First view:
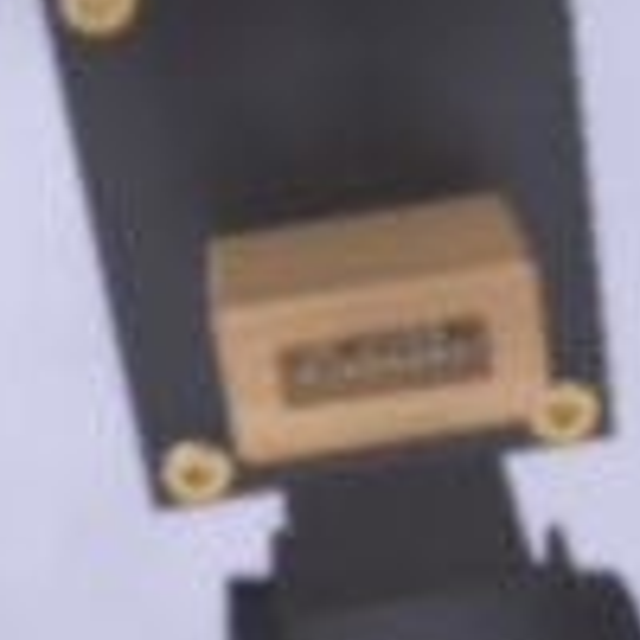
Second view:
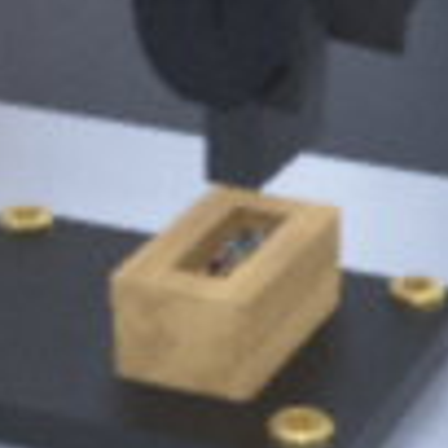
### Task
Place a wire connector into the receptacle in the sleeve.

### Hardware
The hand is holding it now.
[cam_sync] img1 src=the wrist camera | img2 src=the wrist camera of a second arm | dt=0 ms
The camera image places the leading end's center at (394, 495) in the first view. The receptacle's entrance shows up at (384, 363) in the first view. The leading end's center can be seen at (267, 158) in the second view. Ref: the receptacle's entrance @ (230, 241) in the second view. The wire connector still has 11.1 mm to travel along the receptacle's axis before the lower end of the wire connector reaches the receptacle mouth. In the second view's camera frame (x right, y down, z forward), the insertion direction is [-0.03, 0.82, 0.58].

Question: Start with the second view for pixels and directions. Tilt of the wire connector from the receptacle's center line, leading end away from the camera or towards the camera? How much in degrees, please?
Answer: away, 0.2°
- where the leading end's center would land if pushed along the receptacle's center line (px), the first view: (375, 411)
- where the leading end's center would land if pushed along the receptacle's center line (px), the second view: (266, 253)
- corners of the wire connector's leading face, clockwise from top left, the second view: (203, 183), (273, 124), (327, 134), (259, 194)
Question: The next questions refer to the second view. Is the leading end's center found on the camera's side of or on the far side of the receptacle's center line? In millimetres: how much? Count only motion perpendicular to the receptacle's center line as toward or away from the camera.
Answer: camera's side, 3.3 mm
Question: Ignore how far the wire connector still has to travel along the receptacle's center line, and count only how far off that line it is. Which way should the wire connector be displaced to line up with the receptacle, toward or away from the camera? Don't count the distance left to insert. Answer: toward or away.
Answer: away
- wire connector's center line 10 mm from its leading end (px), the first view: (413, 585)
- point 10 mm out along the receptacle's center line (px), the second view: (230, 155)
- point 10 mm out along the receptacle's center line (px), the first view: (402, 436)
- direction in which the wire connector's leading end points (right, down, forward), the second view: [-0.02, 0.81, 0.58]
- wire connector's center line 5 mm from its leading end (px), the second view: (267, 113)
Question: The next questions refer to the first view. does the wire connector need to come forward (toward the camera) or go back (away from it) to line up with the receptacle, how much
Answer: forward, 4.9 mm
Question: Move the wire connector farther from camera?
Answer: No
